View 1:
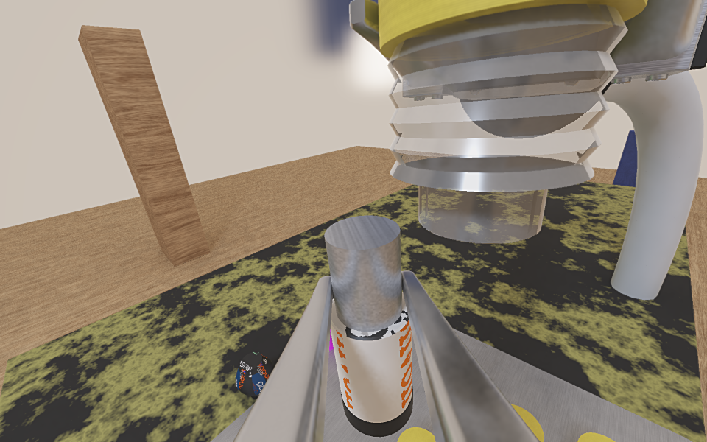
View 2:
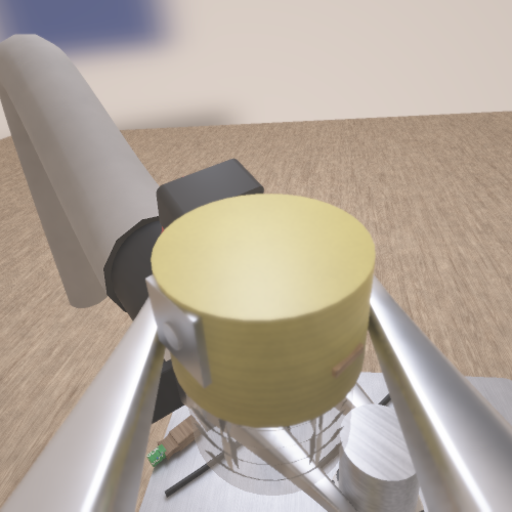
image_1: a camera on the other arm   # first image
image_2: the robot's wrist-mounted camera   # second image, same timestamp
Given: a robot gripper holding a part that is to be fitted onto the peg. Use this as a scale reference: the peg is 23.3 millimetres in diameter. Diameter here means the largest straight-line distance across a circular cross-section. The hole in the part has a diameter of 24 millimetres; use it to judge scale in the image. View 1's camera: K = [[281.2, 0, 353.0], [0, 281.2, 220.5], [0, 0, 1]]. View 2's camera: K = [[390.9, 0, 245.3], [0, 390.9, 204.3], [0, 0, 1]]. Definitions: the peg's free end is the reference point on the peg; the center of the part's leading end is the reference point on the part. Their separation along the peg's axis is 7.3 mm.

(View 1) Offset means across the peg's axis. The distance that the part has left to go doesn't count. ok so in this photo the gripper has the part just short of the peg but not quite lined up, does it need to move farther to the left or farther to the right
farther to the left

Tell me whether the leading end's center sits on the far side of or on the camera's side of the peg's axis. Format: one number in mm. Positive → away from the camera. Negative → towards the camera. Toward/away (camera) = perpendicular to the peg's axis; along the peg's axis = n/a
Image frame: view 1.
-9.1

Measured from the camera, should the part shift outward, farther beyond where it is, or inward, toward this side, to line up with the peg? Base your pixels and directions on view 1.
Outward

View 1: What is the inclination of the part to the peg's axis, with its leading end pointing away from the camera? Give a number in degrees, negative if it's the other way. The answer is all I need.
-4

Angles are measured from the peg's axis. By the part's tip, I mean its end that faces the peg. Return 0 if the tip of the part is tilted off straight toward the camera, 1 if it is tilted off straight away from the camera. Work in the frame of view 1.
0
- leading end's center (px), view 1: (475, 220)
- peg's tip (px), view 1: (361, 230)
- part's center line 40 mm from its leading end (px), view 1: (491, 31)
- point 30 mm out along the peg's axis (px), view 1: (352, 129)
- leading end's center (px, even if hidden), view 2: (271, 438)
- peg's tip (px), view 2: (381, 438)
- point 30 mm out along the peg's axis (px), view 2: (388, 361)
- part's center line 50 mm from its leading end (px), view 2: (264, 299)
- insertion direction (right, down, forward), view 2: [0.08, 0.91, 0.40]
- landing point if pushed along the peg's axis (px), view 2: (273, 455)
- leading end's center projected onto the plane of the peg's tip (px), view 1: (472, 246)
